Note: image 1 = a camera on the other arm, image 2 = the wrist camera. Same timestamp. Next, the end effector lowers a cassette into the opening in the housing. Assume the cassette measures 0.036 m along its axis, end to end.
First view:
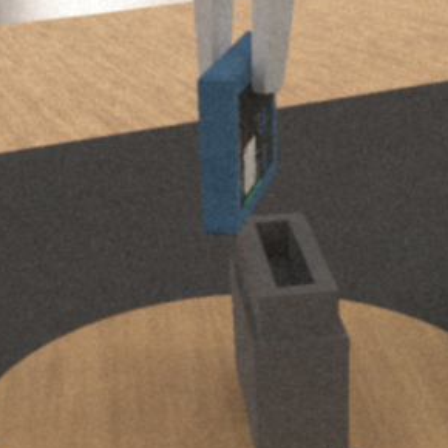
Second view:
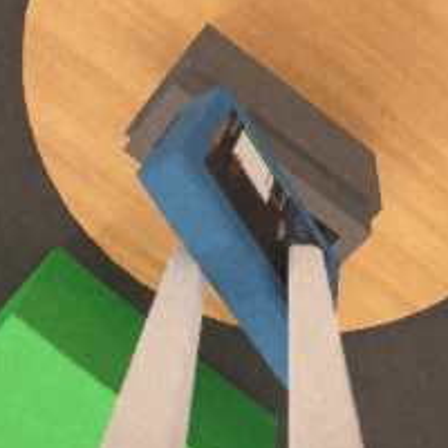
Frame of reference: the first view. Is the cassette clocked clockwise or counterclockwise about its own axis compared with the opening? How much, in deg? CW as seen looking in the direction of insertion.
21 degrees clockwise
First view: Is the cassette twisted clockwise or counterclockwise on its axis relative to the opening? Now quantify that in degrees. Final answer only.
21 degrees clockwise
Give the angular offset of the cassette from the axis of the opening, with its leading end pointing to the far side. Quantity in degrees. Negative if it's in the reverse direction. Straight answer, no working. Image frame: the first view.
2
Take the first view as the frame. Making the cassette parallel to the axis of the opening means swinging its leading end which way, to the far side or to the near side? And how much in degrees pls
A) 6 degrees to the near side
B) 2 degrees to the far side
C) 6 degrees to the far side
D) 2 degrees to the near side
D
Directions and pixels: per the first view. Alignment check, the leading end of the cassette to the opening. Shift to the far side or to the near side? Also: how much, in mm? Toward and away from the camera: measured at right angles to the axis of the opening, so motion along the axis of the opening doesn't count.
2 mm to the far side
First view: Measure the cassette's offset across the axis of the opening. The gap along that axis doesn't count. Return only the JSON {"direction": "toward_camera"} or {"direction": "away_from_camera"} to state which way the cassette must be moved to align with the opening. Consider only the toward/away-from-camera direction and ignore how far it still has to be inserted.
{"direction": "away_from_camera"}
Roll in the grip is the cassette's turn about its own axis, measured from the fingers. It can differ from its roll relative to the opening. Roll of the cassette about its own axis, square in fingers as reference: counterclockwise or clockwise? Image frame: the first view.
counterclockwise
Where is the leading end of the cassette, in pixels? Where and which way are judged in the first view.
x=242, y=203
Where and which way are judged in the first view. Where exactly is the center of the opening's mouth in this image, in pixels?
x=282, y=250
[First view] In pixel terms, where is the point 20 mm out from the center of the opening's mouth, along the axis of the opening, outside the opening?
x=280, y=173
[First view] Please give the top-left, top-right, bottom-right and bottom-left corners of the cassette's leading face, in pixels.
x=250, y=174, x=272, y=176, x=234, y=236, x=209, y=234
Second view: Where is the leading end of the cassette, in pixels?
x=267, y=183
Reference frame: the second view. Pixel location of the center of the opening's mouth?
x=247, y=192
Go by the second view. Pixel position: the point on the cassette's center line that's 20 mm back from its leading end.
x=252, y=231
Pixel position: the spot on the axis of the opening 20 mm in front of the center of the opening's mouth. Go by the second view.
x=236, y=237
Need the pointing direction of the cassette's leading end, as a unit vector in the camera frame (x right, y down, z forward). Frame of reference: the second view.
[0.09, -0.35, 0.93]
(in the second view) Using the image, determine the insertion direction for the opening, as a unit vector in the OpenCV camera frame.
[0.05, -0.36, 0.93]
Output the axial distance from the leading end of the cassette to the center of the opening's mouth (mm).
14
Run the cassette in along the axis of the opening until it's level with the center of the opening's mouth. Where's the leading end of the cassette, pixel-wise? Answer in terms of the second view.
x=272, y=156
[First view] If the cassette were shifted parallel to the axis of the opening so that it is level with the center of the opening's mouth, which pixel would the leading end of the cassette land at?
x=245, y=255
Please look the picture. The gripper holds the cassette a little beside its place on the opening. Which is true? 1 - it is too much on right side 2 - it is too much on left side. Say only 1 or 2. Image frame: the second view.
1
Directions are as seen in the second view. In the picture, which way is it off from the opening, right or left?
right
